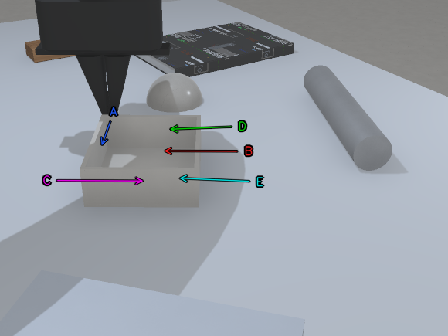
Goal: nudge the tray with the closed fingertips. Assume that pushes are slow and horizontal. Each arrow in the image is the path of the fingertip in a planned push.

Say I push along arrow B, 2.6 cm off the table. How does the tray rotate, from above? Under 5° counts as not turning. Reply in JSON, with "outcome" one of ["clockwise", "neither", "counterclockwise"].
{"outcome": "neither"}
